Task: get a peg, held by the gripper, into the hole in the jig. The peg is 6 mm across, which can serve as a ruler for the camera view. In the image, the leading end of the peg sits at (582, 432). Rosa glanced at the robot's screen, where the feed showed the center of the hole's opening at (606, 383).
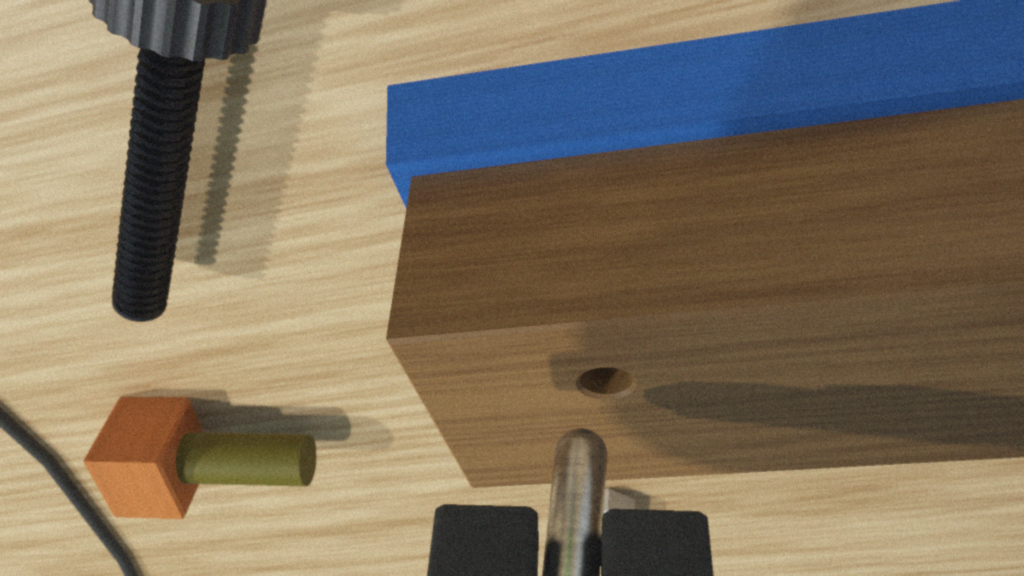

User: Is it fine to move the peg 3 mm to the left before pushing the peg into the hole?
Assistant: No. That move goes the wrong way. Tilt the peg's rear end 4 deg to the right and 4 deg further from the camera, pivoting on its tip. Shift the peg 3 mm to the right. Then guide it straight in.
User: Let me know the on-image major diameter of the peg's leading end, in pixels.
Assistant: 24
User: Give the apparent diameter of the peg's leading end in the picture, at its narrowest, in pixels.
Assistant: 13
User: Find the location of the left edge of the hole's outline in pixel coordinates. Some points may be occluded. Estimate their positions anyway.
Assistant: (579, 383)
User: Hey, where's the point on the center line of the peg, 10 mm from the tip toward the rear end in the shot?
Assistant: (576, 511)
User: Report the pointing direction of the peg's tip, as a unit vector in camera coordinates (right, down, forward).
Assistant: [0.12, -0.75, 0.65]
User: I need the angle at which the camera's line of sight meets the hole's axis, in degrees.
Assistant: 58
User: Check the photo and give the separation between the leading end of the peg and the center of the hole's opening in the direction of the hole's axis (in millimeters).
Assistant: 6
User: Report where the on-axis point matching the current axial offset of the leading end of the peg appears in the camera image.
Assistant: (606, 432)
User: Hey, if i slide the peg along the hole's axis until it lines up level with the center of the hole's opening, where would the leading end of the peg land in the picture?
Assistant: (583, 384)
